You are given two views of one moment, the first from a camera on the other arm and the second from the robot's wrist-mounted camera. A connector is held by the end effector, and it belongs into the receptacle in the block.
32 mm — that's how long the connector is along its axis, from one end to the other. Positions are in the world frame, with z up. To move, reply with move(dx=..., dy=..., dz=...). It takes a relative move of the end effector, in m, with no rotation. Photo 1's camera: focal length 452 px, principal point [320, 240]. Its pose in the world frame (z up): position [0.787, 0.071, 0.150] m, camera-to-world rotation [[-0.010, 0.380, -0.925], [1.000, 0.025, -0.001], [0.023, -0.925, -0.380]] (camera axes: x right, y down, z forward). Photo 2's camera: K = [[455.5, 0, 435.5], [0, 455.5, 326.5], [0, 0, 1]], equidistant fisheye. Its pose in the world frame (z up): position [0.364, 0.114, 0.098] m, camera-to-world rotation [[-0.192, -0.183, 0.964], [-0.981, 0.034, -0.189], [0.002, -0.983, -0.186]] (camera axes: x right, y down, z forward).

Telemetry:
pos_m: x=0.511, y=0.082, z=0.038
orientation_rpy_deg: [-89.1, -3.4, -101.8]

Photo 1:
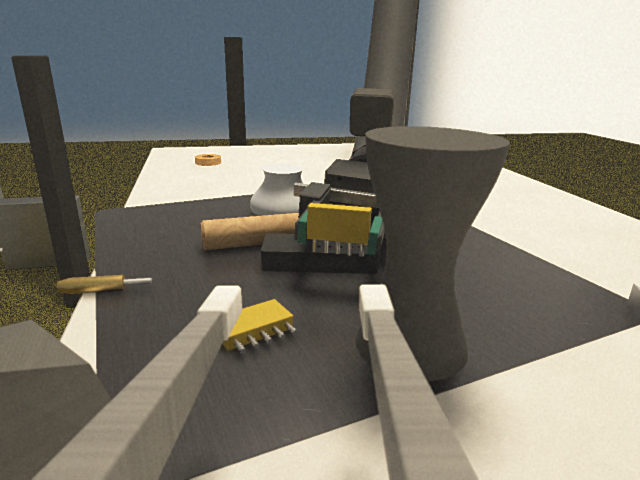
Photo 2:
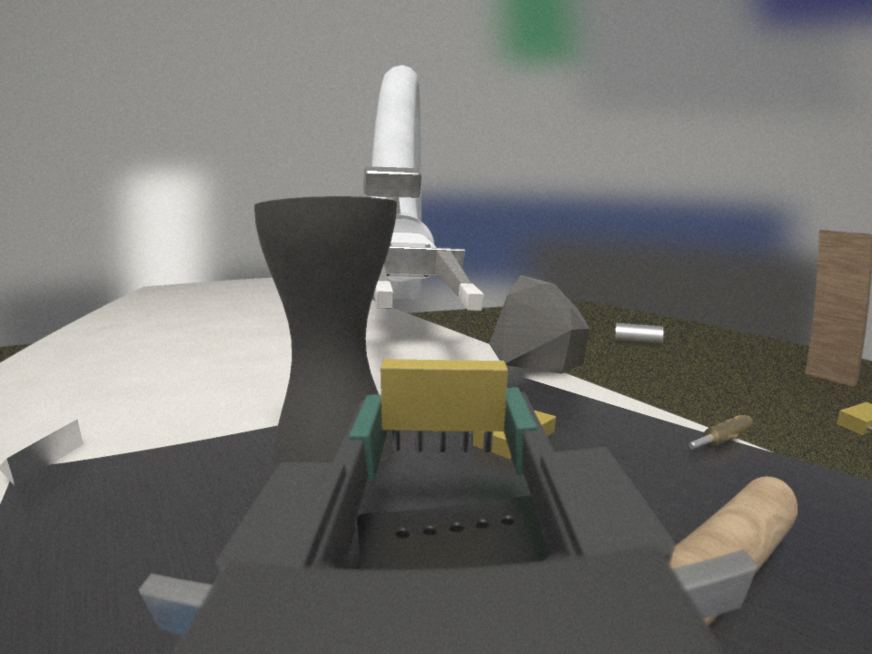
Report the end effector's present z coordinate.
0.038 m
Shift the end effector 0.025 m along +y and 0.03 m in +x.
move(dx=0.030, dy=0.025, dz=0.000)
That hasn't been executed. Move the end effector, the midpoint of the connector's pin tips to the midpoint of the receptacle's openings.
move(dx=-0.034, dy=0.003, dz=-0.010)
